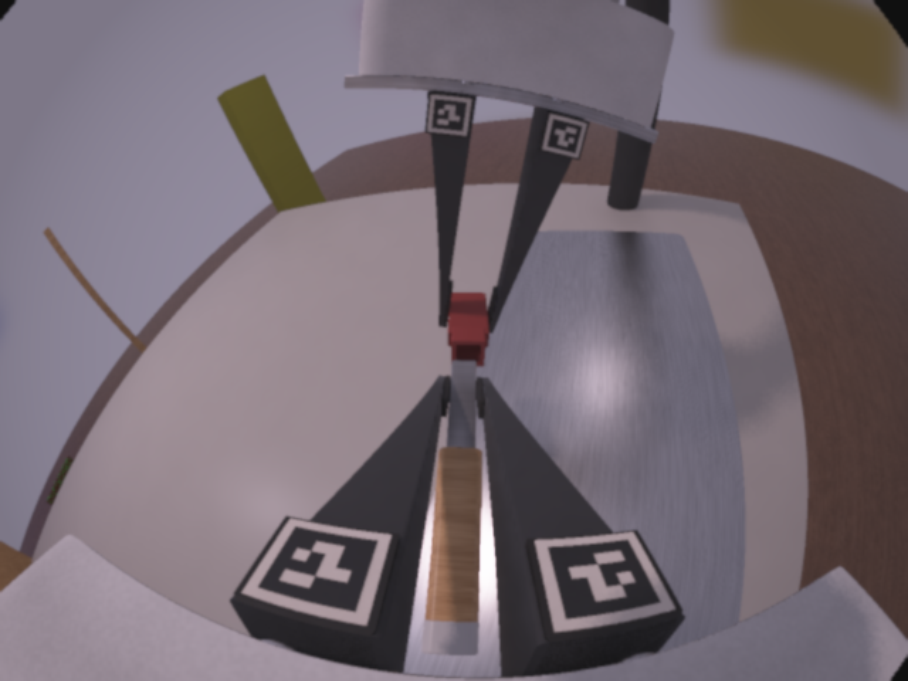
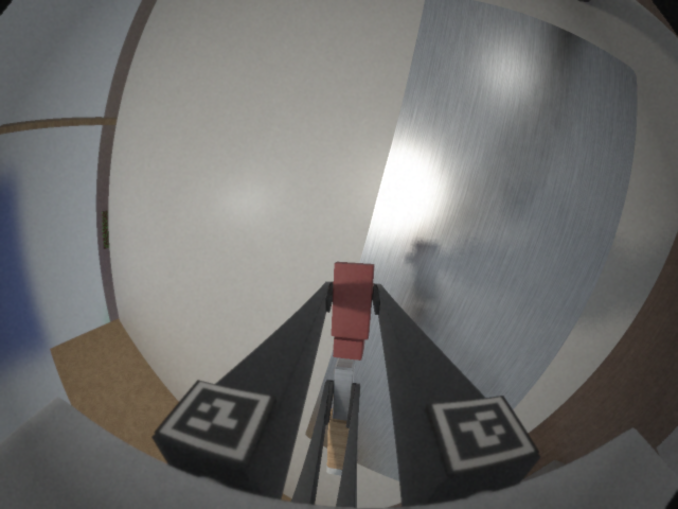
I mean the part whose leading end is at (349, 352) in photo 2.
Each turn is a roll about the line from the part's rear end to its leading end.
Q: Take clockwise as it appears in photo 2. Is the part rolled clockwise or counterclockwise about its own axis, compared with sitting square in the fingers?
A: clockwise
